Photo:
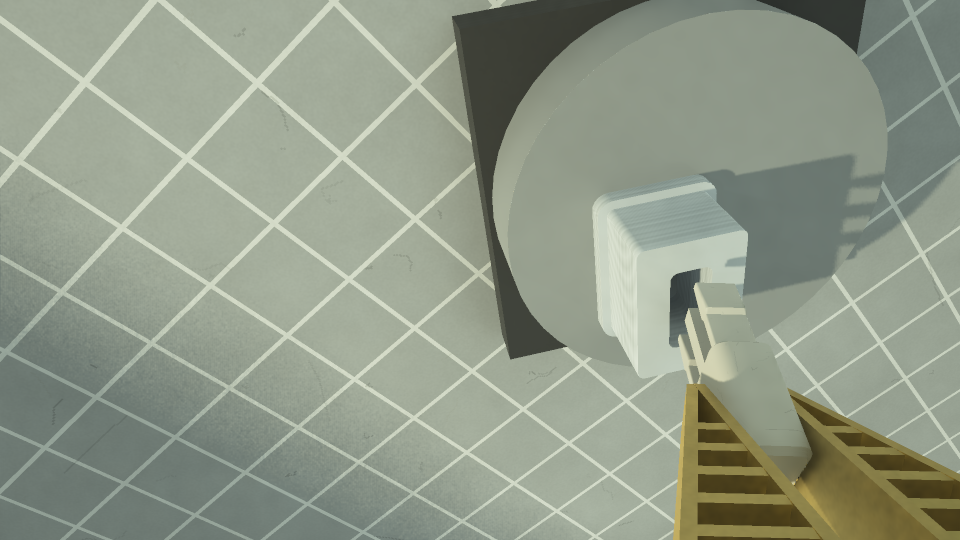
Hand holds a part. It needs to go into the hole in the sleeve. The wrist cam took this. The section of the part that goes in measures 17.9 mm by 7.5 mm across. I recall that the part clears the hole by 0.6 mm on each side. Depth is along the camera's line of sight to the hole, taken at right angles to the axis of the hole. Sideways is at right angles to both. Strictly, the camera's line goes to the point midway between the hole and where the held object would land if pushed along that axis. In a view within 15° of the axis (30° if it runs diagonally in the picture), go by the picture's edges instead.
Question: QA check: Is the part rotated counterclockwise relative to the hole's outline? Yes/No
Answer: No

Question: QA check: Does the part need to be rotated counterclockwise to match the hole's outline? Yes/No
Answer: Yes

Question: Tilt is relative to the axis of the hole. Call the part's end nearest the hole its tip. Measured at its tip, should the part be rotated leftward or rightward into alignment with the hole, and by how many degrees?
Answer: Leftward, 15°

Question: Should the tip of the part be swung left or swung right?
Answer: It should be swung left.

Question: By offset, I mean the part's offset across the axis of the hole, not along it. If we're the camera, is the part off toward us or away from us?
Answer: toward us

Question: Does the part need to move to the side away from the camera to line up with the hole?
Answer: Yes

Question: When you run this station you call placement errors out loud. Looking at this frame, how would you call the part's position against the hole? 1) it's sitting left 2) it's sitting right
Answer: 2

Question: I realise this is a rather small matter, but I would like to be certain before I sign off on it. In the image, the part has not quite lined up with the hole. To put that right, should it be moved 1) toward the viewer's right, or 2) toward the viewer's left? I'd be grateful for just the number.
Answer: 2
